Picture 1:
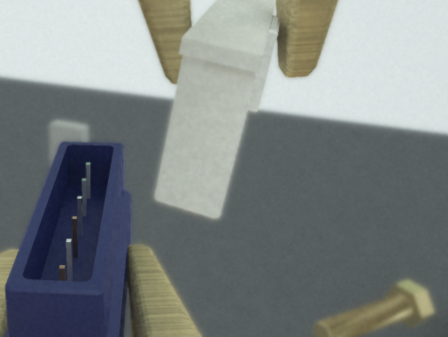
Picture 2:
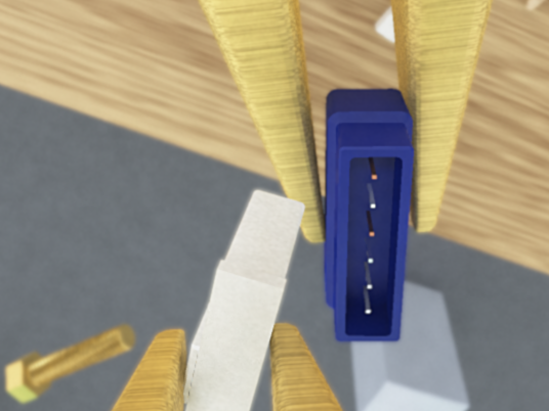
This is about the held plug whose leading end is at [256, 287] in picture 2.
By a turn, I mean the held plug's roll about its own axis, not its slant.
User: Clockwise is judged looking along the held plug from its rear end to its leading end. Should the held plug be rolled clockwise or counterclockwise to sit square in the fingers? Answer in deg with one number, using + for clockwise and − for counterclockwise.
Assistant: -13

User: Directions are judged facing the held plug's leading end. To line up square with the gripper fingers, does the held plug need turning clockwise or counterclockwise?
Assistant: Clockwise

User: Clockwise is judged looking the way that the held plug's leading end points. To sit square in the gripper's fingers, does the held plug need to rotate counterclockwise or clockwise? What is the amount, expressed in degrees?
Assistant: Counterclockwise, 13 degrees

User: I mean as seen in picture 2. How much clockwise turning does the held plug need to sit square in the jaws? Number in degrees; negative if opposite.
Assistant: -13

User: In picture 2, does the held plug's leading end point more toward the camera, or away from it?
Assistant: Away
